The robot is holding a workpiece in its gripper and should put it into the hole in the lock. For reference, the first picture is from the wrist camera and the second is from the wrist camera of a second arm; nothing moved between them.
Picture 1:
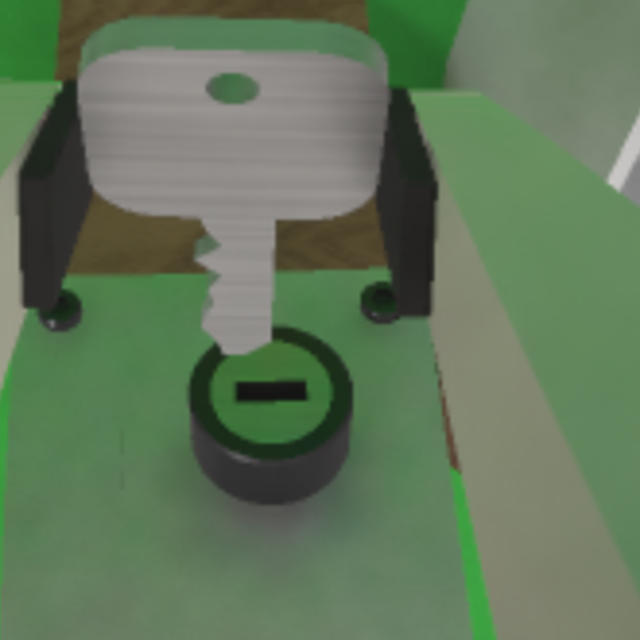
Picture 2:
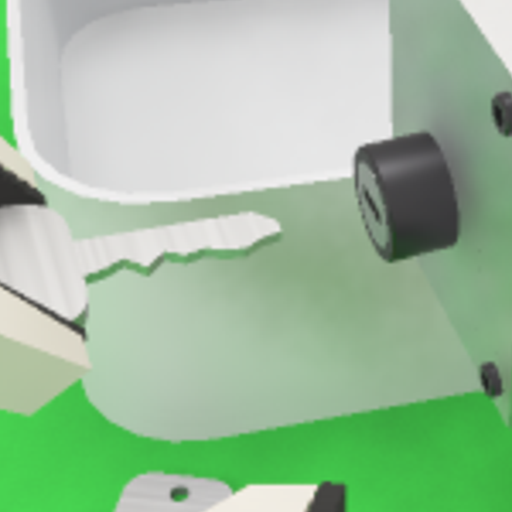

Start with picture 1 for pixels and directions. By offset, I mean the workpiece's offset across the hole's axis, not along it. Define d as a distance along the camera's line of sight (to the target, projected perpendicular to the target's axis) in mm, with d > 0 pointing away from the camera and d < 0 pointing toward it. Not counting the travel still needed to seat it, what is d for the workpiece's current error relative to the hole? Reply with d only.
-3.3

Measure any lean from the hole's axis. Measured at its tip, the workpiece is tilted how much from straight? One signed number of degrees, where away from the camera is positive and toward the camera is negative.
+5°

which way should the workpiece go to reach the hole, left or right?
right

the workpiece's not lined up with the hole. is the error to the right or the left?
to the left
